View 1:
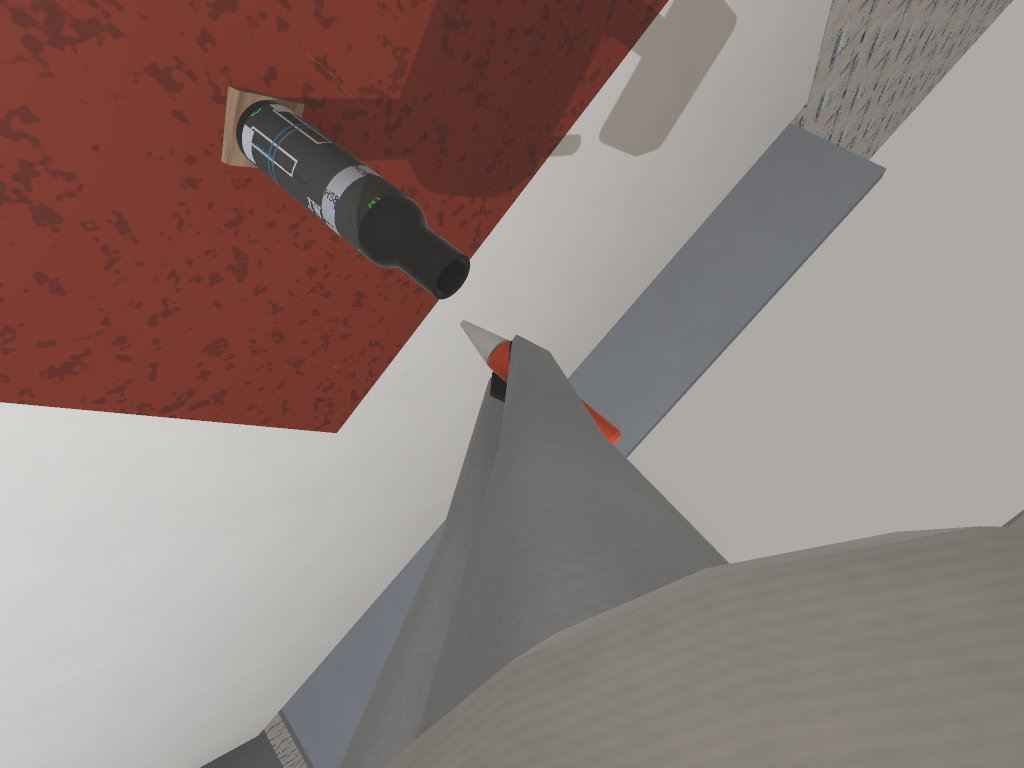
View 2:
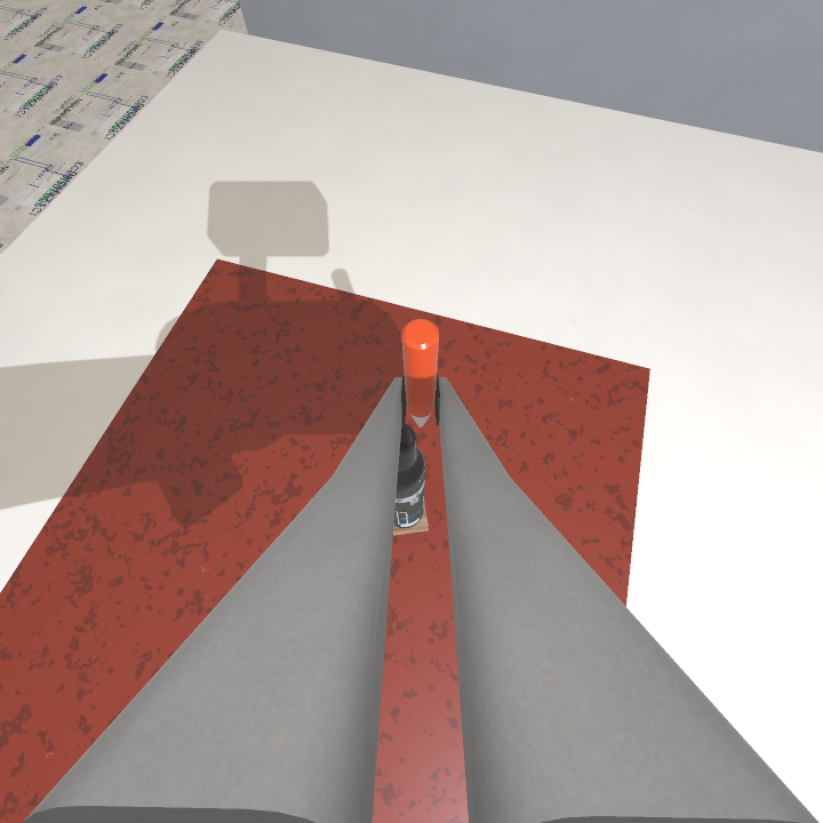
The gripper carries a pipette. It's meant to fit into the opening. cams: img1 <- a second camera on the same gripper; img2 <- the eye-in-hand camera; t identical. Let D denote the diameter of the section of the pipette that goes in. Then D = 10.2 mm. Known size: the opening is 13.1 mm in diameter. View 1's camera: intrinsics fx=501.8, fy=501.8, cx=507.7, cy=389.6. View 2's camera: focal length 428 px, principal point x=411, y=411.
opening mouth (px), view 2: x=396, y=438
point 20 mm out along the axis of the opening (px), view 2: x=394, y=415
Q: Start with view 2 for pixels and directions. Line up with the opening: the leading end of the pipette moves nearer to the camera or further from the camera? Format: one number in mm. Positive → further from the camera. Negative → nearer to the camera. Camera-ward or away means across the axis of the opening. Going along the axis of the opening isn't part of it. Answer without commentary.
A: -0.4
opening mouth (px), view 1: x=451, y=277
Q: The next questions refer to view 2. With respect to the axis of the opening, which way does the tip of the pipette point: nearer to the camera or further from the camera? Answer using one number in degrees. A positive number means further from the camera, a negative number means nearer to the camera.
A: 3
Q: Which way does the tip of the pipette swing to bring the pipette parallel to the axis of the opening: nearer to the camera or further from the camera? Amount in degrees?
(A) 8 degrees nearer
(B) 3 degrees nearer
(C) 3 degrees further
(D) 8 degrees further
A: B
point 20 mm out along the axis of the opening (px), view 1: x=497, y=312
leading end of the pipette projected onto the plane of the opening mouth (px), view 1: x=440, y=304
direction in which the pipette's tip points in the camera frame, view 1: [-0.70, -0.61, 0.36]
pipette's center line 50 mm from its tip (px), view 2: x=420, y=354
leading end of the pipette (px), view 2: x=420, y=425
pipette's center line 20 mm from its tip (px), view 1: x=506, y=359
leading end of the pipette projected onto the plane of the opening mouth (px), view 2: x=420, y=436
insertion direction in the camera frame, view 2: [0.02, 0.49, 0.87]
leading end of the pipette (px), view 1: x=462, y=322
